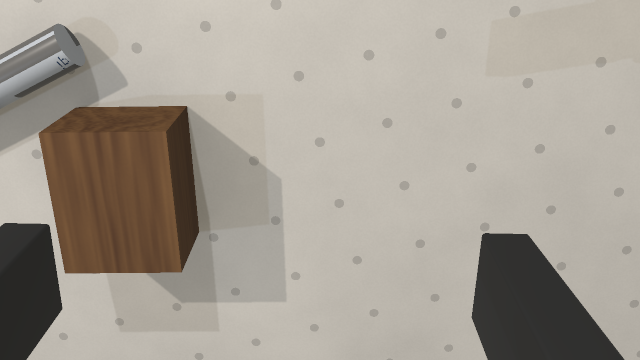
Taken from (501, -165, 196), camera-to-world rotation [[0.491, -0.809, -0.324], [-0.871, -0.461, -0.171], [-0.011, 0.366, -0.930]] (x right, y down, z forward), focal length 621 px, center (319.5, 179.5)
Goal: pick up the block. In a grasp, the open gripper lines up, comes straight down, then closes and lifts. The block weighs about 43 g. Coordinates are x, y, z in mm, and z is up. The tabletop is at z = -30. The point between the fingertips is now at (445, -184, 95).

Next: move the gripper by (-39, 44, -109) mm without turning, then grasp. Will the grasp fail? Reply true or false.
false

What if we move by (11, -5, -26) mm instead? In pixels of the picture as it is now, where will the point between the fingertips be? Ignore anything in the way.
(319, 183)
